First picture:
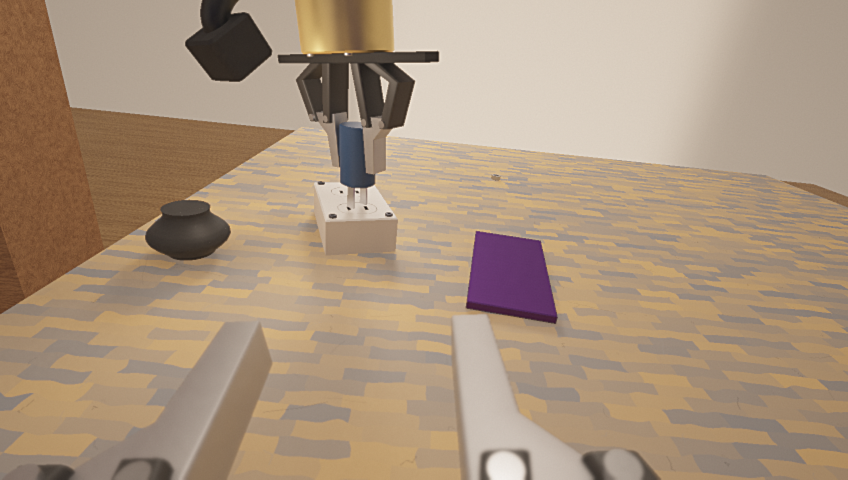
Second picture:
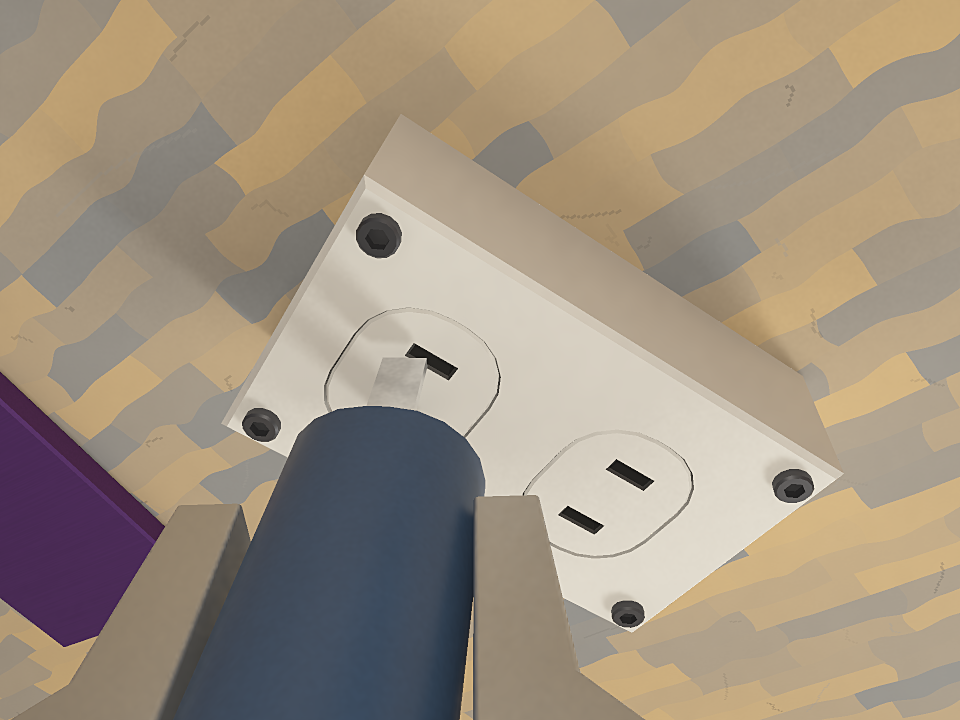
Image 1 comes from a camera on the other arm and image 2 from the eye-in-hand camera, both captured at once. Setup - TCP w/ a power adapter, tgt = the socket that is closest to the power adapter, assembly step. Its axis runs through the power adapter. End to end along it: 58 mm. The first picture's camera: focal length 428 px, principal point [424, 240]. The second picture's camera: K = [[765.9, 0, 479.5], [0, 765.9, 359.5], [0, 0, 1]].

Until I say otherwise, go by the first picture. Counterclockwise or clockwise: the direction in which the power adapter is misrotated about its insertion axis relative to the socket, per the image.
counterclockwise
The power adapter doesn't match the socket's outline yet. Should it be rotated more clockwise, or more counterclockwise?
It should be rotated more clockwise.
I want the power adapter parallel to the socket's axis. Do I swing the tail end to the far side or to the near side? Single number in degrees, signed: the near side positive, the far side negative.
0
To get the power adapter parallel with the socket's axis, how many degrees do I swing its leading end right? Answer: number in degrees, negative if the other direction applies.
-1
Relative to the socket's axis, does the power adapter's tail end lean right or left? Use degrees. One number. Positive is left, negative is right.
1
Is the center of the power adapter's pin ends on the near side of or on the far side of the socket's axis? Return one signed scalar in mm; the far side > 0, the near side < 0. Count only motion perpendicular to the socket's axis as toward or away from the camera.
0
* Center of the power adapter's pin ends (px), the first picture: [357, 206]
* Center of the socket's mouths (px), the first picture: [357, 208]
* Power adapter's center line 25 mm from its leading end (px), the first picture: [357, 172]
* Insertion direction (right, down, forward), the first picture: [-0.10, 0.90, 0.42]
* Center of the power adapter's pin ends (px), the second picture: [409, 396]
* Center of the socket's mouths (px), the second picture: [410, 390]
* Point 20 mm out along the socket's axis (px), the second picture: [383, 483]
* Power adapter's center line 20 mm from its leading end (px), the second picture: [384, 490]
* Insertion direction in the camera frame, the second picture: [0.10, -0.57, 0.82]
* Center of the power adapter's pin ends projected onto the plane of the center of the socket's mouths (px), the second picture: [411, 389]
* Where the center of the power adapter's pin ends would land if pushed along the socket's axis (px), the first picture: [357, 208]
